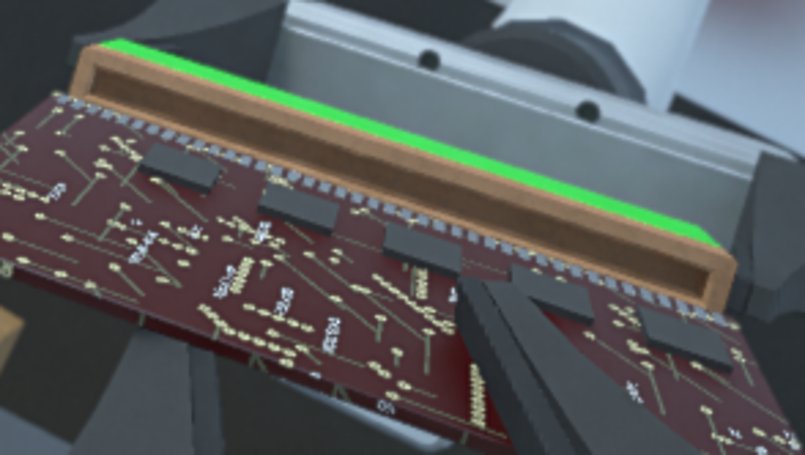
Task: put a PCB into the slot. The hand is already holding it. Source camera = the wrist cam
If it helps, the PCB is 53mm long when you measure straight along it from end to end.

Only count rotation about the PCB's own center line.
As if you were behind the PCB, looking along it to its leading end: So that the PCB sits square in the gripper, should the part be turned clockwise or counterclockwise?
counterclockwise
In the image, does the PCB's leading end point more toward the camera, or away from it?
away
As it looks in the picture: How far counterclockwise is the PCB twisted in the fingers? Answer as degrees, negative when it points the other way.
-14
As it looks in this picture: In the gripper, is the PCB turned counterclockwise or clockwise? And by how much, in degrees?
clockwise, 14°
